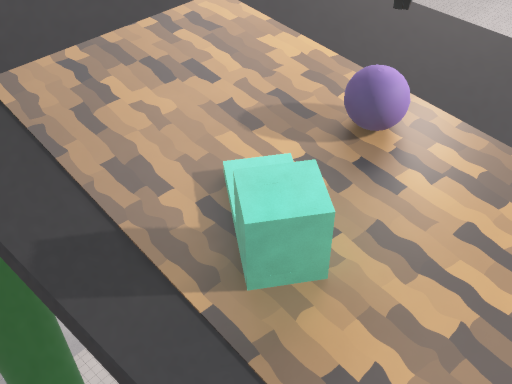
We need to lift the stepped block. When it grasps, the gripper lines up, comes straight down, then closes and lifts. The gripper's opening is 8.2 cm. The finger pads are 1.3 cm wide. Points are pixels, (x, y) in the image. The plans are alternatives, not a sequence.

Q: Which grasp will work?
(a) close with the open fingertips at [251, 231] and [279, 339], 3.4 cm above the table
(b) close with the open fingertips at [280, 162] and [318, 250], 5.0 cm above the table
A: (b)

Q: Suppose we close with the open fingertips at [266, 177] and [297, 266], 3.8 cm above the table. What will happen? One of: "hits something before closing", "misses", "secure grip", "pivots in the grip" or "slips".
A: secure grip

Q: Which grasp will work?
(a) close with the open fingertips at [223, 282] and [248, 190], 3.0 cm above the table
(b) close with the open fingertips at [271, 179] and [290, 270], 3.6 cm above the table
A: (b)

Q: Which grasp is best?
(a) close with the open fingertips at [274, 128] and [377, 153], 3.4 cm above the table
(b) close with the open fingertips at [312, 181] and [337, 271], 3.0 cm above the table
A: (b)

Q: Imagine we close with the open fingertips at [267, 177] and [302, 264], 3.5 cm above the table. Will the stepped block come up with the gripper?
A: Yes.

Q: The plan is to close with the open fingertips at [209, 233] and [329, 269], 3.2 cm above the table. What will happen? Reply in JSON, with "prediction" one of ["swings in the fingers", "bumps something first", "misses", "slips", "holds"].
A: {"prediction": "slips"}

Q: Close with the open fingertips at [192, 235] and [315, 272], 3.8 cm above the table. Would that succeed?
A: No.

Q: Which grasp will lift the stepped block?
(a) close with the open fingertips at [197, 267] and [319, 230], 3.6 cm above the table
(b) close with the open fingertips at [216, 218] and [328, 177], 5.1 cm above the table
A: (b)
